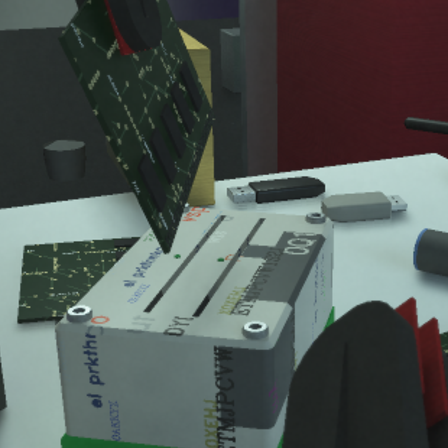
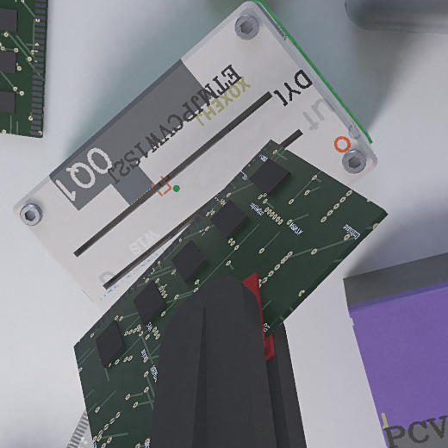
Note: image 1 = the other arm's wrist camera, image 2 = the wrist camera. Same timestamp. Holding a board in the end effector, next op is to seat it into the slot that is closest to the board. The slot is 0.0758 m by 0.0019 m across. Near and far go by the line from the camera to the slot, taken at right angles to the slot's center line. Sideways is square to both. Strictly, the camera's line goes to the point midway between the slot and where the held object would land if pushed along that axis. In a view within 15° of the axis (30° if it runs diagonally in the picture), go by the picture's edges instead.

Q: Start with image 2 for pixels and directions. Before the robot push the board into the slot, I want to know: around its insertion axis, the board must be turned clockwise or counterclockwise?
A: Clockwise
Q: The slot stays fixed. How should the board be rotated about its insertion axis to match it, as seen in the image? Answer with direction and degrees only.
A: clockwise 4 degrees
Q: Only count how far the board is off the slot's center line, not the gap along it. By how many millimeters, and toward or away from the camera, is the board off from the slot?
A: 3.8 mm away from the camera.
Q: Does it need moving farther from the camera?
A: No.
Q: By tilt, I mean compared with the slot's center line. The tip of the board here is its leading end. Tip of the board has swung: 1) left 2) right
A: 1
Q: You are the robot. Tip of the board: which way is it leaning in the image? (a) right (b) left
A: b
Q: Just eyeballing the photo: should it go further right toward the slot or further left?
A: It should go further right.
